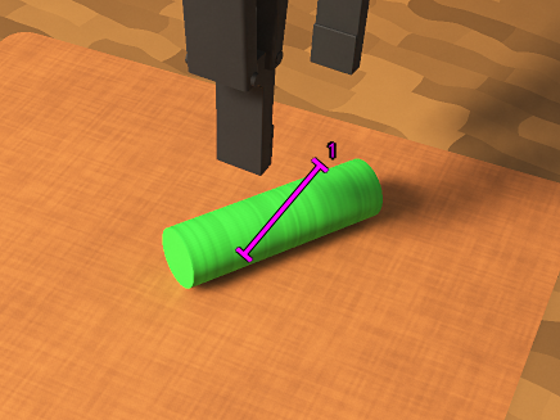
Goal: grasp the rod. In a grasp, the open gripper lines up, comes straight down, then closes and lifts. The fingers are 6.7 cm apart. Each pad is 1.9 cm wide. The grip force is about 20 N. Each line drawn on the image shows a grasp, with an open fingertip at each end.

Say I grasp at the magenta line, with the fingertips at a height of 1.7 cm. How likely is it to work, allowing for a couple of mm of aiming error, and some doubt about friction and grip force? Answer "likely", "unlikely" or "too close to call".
unlikely
